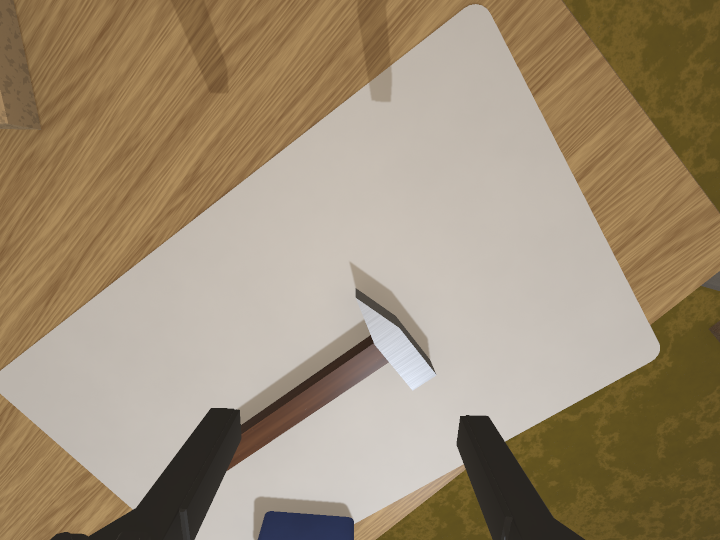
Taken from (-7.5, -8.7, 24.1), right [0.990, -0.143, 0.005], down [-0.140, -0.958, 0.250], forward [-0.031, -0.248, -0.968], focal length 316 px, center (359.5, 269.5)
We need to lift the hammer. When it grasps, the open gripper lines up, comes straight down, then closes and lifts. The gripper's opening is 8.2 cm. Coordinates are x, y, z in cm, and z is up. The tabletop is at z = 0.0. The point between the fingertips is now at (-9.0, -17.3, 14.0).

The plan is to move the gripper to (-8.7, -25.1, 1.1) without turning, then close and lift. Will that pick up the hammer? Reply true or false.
false
